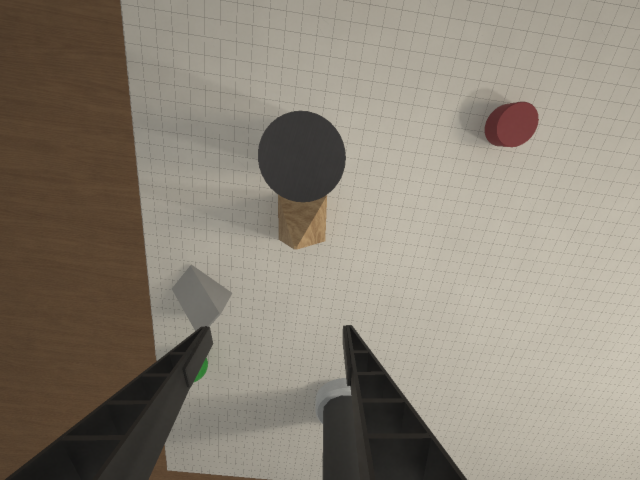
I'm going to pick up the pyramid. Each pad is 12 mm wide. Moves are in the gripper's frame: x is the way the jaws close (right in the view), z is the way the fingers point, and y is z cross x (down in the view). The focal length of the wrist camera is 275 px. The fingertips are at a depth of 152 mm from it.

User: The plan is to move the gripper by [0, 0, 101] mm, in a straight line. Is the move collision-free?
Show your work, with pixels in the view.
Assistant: Path of the gripper's tip: [277, 334] to [294, 257]
Height above the table: 183 mm to 83 mm
Nothing is in the way.
Answer: Yes

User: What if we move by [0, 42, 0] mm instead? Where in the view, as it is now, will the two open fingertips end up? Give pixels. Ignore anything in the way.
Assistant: [222, 390] and [341, 389]

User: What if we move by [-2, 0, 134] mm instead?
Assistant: [259, 244] and [331, 243]

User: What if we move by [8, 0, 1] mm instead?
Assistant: [226, 333] and [356, 332]

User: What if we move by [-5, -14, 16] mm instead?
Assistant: [210, 296] and [333, 295]
